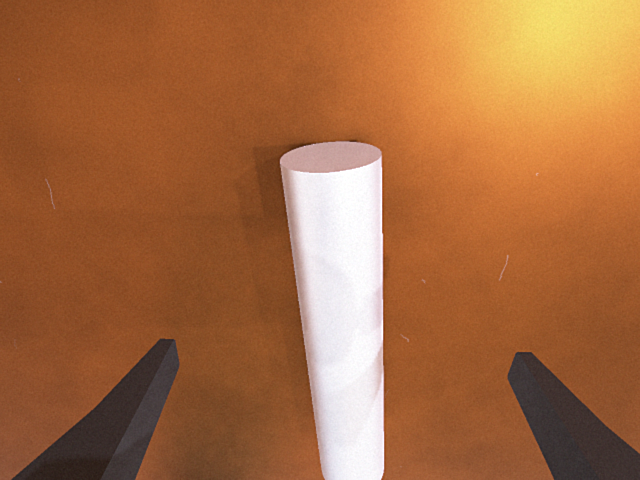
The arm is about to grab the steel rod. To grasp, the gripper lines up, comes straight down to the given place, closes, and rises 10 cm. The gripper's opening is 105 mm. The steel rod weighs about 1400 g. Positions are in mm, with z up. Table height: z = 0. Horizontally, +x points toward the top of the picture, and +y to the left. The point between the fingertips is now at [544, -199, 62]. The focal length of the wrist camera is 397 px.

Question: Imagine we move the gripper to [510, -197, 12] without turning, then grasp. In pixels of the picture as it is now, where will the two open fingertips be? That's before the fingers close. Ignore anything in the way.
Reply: [223, 327] and [448, 335]

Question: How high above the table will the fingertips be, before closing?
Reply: 12 mm

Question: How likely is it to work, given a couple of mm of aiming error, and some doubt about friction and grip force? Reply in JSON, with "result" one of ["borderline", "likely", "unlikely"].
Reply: {"result": "borderline"}

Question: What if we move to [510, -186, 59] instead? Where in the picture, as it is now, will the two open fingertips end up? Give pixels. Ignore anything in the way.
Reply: [161, 413] and [450, 424]

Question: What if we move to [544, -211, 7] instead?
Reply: [248, 259] and [490, 268]
